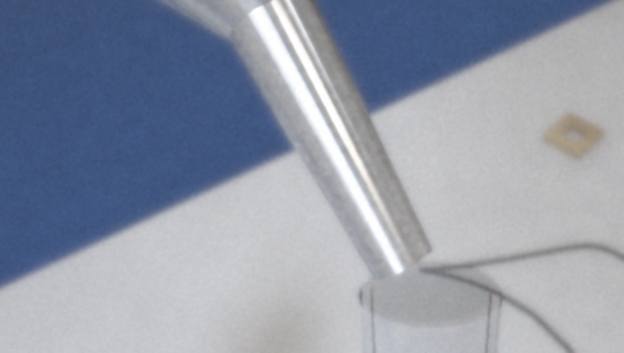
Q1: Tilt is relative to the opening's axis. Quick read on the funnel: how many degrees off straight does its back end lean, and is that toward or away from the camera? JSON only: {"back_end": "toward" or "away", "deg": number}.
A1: {"back_end": "away", "deg": 15}

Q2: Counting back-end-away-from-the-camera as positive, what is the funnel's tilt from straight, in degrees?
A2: 15 degrees

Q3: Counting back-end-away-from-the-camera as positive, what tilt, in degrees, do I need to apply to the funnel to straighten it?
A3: -15 degrees

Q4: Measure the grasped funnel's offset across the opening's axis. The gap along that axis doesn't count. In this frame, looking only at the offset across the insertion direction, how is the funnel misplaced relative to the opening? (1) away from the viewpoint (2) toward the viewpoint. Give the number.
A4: 2

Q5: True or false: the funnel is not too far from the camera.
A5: True

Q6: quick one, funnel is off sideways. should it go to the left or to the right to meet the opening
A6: to the right

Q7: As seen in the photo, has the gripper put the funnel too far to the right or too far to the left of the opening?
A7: It has put it too far to the left.

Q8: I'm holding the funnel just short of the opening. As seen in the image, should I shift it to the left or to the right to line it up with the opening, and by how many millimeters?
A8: To the right, 5 mm

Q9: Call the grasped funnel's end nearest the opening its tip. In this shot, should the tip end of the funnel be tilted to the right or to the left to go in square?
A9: It should be tilted to the left.
